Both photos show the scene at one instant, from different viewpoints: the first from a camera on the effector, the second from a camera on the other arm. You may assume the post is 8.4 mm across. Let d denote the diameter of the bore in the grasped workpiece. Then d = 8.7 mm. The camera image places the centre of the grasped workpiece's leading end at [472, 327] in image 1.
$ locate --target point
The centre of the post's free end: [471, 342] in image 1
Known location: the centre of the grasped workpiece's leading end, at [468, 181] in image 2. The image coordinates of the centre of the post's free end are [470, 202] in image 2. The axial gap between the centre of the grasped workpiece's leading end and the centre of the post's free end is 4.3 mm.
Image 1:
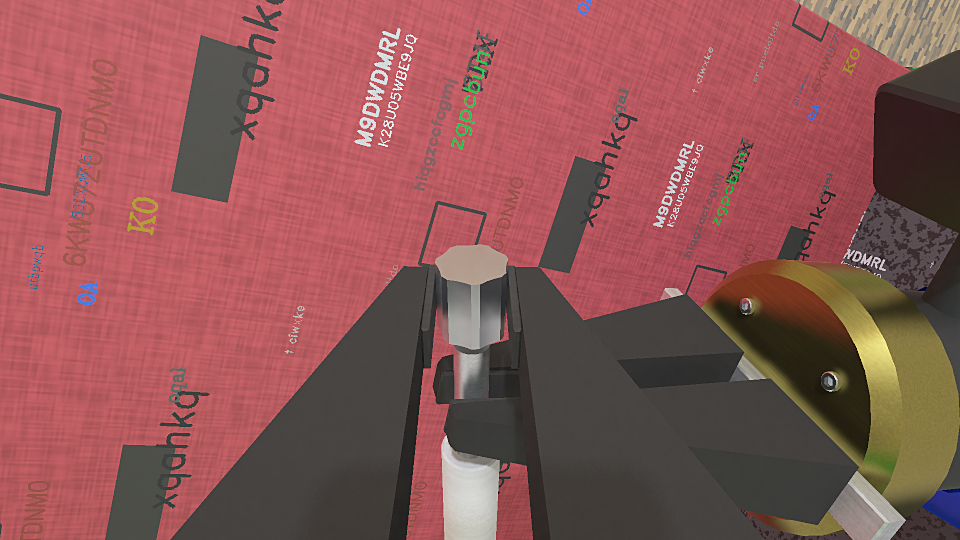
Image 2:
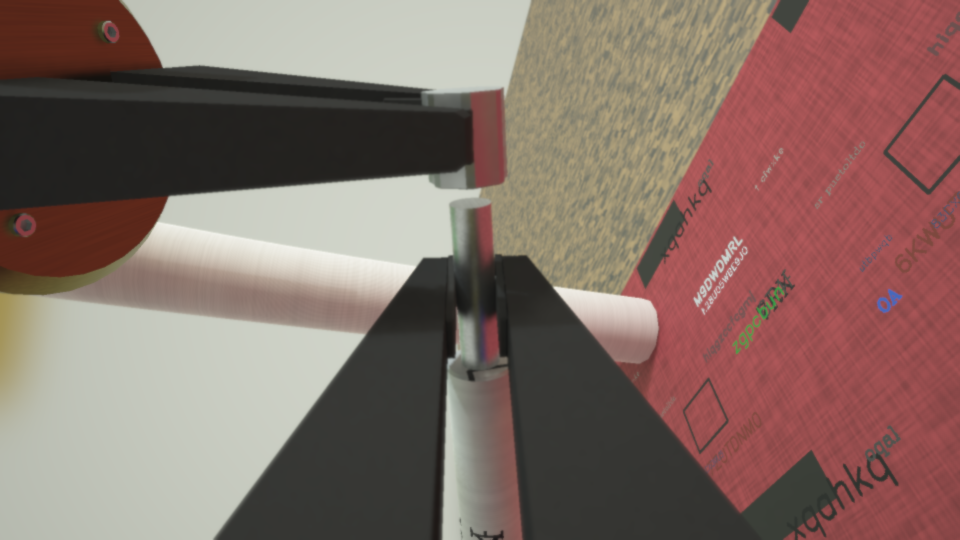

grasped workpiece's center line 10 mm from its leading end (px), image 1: [472, 290]
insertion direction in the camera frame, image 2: [0.06, 0.93, 0.36]
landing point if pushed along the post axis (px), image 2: [470, 203]
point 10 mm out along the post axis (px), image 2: [466, 151]
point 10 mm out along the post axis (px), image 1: [472, 307]
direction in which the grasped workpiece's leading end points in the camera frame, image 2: [0.06, 0.94, 0.35]
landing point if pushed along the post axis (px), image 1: [472, 342]
